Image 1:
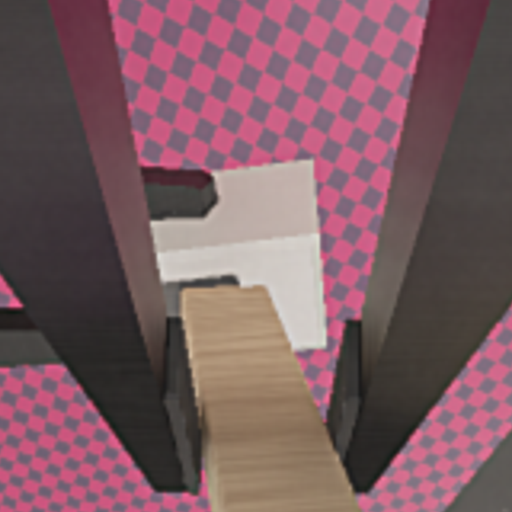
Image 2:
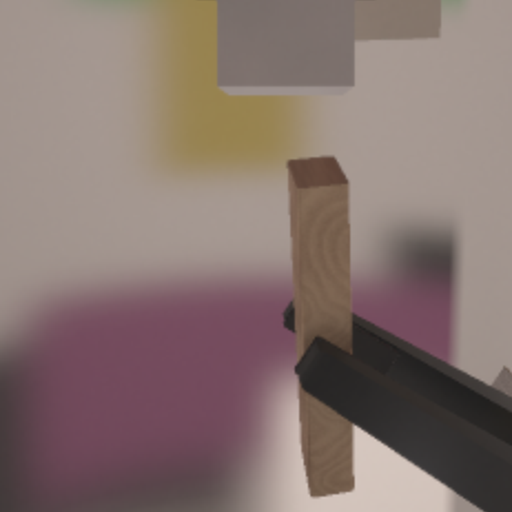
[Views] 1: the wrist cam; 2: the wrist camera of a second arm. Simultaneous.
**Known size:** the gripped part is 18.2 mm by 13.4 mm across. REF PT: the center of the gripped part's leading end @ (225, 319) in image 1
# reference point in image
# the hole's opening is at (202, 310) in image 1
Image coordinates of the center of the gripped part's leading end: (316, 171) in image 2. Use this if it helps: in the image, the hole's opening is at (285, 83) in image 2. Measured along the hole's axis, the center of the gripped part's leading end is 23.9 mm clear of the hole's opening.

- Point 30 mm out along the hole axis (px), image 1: (192, 372)
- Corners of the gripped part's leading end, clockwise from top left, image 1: (179, 288), (268, 284), (267, 347), (183, 352)
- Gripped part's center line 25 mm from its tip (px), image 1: (239, 369)
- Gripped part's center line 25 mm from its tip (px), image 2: (319, 255)
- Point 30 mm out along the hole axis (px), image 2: (285, 203)
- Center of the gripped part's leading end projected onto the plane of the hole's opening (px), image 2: (317, 80)
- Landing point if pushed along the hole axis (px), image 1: (230, 273)
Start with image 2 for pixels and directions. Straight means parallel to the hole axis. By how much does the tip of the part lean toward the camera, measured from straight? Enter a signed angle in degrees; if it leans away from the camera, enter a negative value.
10°
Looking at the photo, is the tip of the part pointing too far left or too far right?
It's pointing too far left.
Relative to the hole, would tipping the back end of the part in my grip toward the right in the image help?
No
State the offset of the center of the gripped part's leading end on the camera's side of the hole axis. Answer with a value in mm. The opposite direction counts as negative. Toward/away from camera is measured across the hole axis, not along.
-8.3
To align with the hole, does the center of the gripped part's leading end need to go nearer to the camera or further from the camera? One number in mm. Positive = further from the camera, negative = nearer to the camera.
-8.3
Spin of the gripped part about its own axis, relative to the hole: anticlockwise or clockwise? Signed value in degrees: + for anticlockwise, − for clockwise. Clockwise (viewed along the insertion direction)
-8
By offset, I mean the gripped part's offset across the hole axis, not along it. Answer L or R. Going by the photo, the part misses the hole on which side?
R
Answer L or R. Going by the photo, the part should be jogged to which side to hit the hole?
L
